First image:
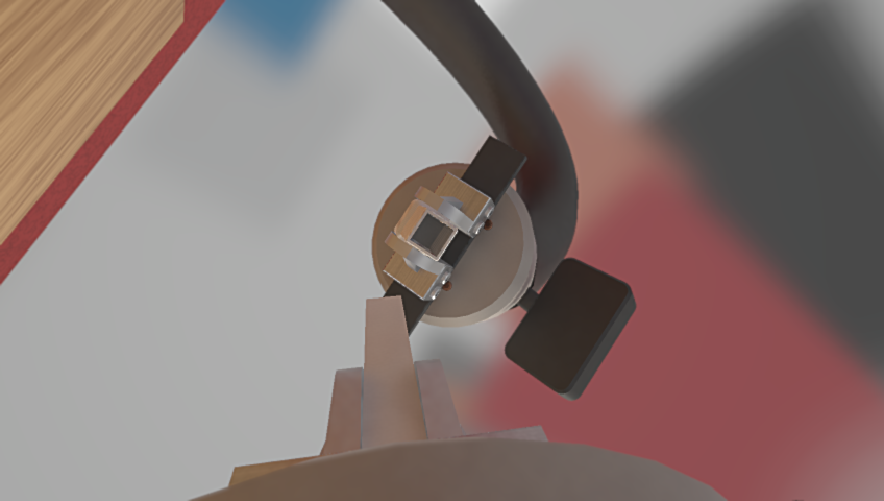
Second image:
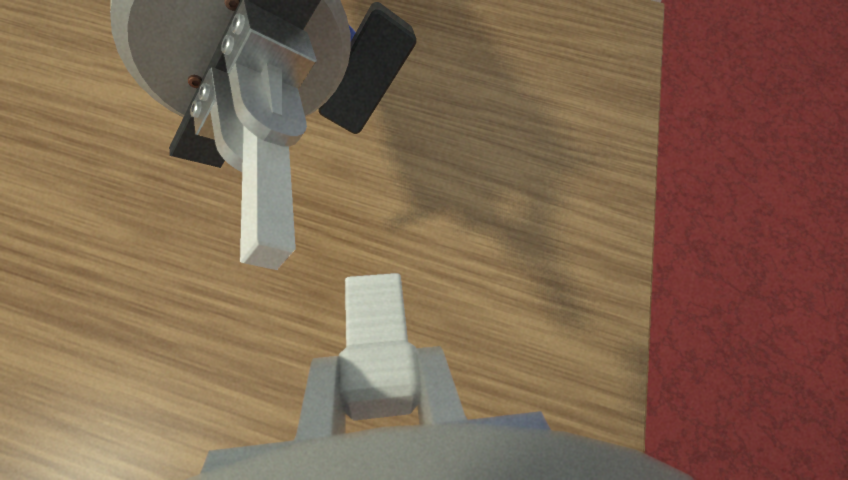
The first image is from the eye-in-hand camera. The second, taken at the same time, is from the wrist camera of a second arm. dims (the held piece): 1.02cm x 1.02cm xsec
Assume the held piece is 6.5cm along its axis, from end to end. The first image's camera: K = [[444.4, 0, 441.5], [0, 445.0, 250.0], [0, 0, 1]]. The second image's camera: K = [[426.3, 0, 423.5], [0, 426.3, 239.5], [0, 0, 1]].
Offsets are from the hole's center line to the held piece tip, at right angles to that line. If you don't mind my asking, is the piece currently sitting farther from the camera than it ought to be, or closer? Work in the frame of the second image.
farther
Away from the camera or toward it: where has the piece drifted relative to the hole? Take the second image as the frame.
Away from it
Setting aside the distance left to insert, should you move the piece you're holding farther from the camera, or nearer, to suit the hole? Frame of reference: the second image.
Nearer
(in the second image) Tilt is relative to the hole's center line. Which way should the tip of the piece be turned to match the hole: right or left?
Left
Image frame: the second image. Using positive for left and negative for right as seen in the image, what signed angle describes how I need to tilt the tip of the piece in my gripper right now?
6°
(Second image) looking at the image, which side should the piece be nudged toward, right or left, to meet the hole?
right
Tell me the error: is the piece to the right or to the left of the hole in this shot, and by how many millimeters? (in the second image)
To the left, 26.1 millimeters
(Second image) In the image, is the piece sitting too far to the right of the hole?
No
